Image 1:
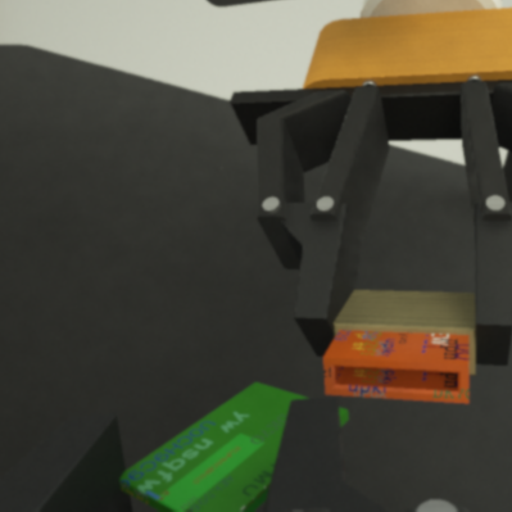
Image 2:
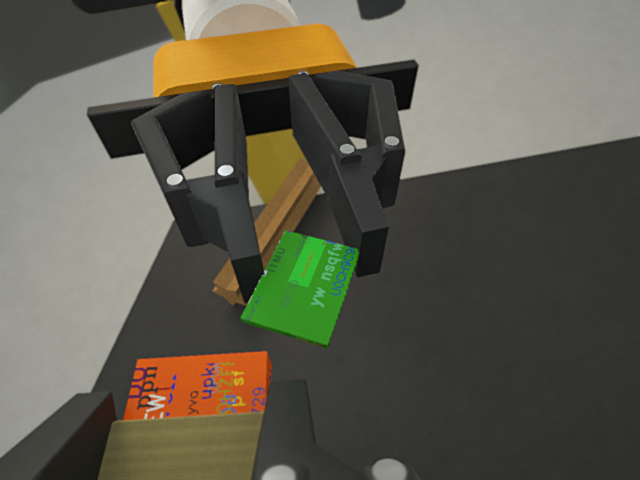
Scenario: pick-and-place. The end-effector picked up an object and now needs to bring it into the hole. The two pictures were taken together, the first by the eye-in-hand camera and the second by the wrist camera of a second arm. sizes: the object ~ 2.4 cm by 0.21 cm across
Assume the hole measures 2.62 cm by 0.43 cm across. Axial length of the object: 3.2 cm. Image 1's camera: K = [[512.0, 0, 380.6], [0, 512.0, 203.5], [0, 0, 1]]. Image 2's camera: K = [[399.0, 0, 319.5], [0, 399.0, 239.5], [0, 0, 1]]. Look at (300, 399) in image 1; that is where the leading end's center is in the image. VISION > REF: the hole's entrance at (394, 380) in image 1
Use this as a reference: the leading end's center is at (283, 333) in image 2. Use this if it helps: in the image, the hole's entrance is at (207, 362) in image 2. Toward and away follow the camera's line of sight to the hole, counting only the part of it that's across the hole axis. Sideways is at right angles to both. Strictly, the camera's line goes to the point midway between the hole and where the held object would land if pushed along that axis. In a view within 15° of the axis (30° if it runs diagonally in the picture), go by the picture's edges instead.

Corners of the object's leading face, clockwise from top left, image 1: (256, 381), (348, 409), (349, 419), (257, 390)
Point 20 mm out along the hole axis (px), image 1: (378, 440)
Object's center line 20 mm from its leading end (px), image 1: (224, 459)
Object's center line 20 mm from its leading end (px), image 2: (308, 272)
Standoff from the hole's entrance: 7.0 mm
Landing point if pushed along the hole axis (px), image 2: (283, 359)
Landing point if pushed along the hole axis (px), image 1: (310, 381)

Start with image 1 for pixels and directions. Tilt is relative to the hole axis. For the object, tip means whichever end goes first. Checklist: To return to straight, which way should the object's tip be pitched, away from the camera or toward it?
The tip should be pitched 10° away from the camera.

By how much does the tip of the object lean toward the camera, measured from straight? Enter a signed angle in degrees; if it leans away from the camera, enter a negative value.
10°

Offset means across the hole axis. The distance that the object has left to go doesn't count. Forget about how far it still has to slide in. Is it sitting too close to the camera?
No

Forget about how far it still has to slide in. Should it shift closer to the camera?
Yes

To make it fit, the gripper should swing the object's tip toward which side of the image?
Left

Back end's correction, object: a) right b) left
a

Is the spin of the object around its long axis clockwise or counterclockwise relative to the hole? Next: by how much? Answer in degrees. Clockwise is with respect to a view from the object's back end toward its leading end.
2° counterclockwise

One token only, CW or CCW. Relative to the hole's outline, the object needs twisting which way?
CW
